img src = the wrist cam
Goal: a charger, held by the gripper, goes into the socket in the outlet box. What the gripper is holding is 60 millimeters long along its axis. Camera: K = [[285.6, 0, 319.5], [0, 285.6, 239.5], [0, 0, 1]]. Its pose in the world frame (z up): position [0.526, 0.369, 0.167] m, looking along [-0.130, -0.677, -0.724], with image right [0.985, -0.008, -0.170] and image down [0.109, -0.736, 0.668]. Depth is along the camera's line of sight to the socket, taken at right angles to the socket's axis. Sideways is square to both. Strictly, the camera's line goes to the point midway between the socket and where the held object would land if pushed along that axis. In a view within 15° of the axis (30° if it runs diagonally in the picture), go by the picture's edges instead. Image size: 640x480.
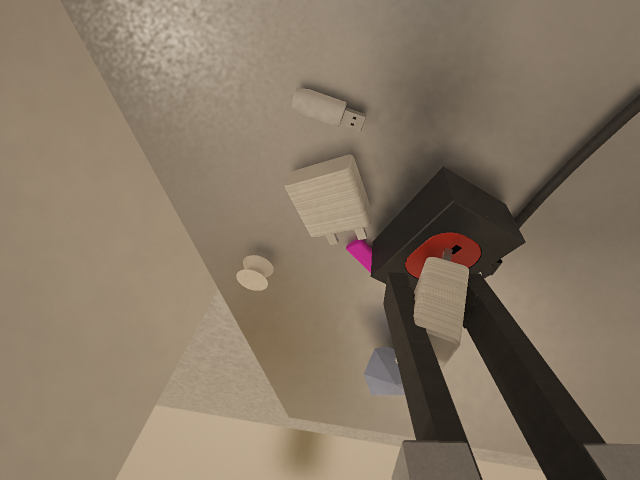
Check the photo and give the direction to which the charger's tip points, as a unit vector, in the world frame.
[0.25, 0.07, -0.97]
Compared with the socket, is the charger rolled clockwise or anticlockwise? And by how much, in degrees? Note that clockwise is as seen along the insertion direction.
Anticlockwise, 27 degrees
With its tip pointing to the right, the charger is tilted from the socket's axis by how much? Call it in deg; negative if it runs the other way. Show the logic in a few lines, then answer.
Tip at [442, 263]
30 mm back along its center line: [433, 304]
If it were straight, that would be at [450, 305]
The difference has a component of 15.7 px to the left
At about 2.02 px/mm, that's 15.7 / 2.02 = 7.8 mm
Its tail end leans asin(7.8 / 30) = 15° that way, so its tip points to the right
Answer: 15
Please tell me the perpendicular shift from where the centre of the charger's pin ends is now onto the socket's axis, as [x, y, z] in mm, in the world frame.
[0.0, 0.0, 0.0]
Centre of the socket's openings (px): [441, 260]
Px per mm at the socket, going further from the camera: 1.1
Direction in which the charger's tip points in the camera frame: [0.41, -0.67, 0.62]
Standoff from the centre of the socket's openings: 3.0 mm
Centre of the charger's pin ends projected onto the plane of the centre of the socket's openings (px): [441, 260]
